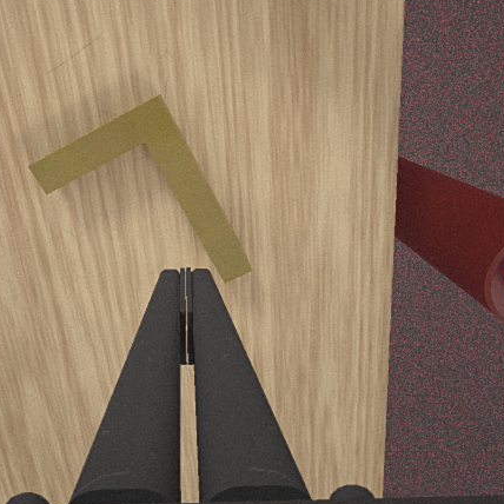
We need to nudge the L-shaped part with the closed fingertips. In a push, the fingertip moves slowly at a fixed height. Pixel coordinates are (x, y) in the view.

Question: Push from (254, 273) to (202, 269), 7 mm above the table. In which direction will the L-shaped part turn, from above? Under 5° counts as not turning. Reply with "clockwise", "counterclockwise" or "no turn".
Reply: clockwise
